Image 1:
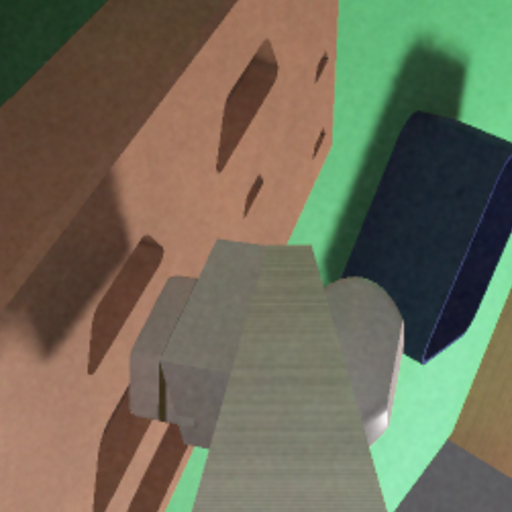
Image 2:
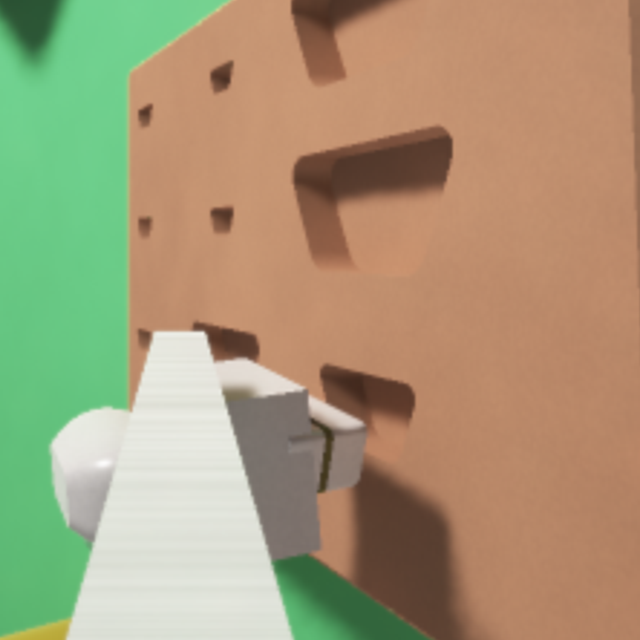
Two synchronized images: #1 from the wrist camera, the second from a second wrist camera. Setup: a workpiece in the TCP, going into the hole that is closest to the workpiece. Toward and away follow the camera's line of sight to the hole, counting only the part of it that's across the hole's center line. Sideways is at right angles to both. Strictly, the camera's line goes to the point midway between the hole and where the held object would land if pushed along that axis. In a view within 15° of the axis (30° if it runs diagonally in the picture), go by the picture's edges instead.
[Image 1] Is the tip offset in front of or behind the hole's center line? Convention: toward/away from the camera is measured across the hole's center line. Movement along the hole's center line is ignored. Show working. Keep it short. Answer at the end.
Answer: Image 1: tip at [155, 331], hole at [125, 292]
Image 2: tip at [330, 436], hole at [363, 412]
Let g be the gap along the axis, d the offset away from image 1's camera, and s the offset downward in image 1
s ≈ 4.2 mm
In image 1 it looks 6.3 mm out along the axis: 0.92 g + 0.39 d - 0.01 s = 6.3
In image 2 it looks 2.9 mm across the axis (down is positive): -0.94 d - 0.34 s = 2.9
Solving: g = 8.8 mm, d = -4.6 mm
=> In front

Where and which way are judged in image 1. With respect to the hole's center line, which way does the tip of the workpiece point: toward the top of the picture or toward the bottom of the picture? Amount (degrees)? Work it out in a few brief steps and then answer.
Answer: Tip at [155, 331]
30 mm back along its center line: [345, 363]
If it were straight, that would be at [342, 389]
The difference has a component of 25.6 px toward the top of the picture
At about 7.23 px/mm, that's 25.6 / 7.23 = 3.5 mm
Its back end leans asin(3.5 / 30) = 7° that way, so its tip points toward the bottom of the picture
=> Down, 7°

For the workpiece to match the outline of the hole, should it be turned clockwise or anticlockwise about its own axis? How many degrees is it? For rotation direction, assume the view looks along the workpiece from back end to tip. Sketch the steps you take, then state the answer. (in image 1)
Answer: Across its tip, its midline runs from [125, 393] to [182, 276]
Matched to the hole, that would run from [125, 395] to [182, 274]
So it's rolled about 3° clockwise
=> Anticlockwise, 3°

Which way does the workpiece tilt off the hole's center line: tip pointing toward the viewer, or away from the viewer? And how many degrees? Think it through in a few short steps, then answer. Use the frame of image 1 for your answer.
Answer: If it were straight, the workpiece would be seen about 70° from end-on
It's seen about 67° from end-on
Its back end leans 70 - 67 = 3° toward the viewer, so its tip points away from the viewer
=> Away, 3°
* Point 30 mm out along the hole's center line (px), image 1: [297, 344]
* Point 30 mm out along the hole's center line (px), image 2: [170, 425]
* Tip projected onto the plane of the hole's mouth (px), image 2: [386, 432]
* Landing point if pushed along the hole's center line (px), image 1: [105, 315]

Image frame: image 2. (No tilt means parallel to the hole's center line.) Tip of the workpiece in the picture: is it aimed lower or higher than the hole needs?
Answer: higher

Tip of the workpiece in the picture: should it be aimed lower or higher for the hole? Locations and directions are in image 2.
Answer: lower
